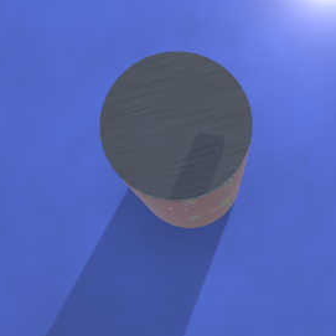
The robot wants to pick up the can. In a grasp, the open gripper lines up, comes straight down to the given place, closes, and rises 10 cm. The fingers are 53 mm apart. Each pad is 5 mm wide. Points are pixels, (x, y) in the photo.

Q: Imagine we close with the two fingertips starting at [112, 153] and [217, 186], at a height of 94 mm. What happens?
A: A finger hits the can on the way in.
